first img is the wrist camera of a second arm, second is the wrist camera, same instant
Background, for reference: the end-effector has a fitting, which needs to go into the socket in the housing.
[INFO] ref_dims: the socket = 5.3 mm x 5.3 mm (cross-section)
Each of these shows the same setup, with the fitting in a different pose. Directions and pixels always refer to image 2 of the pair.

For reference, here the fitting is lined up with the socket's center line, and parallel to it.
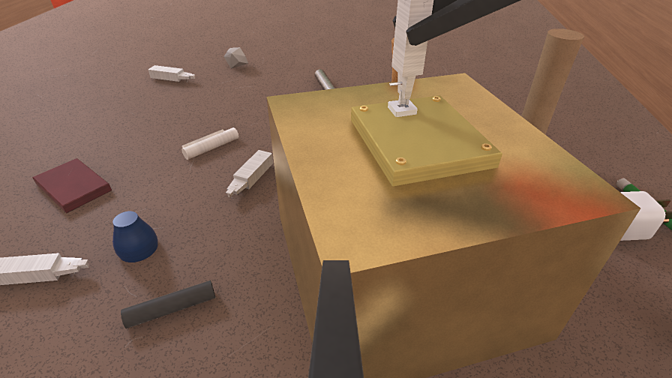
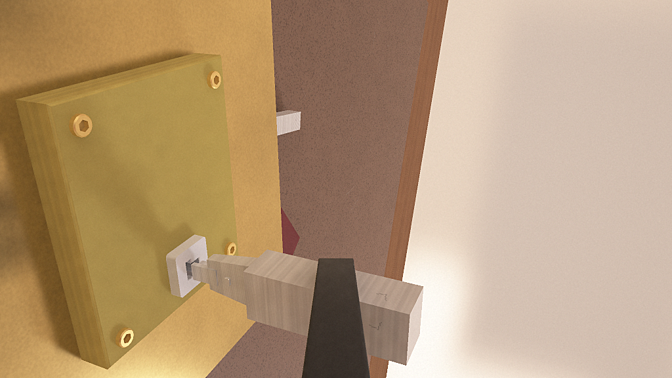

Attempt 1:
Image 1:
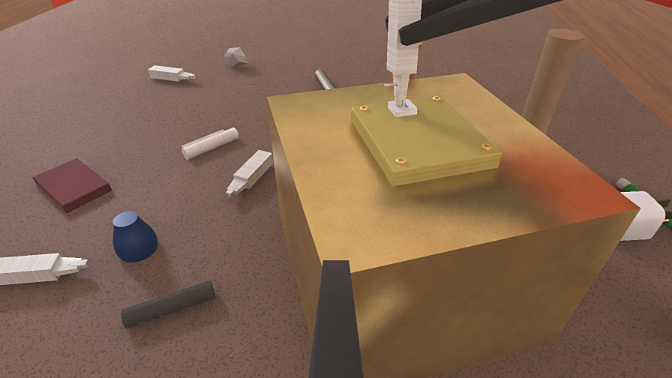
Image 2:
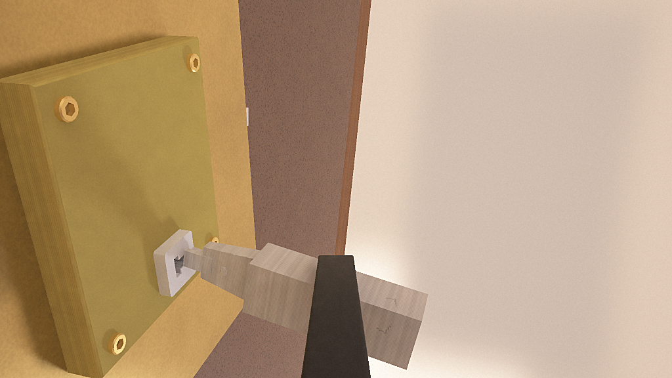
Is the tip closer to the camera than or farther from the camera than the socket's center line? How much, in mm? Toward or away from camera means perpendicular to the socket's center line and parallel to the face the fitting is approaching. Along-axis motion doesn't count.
Farther, 1.4 mm
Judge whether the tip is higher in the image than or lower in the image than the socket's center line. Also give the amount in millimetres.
Higher, 2.5 mm
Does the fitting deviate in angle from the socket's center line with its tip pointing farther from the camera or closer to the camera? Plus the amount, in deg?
Closer, 5°
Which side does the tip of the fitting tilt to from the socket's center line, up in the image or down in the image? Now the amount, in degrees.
Up, 9°
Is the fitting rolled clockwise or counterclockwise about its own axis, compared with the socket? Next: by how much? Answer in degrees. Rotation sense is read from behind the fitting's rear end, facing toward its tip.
Clockwise, 3°
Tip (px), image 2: (188, 253)
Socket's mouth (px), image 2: (181, 263)
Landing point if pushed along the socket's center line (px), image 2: (186, 253)
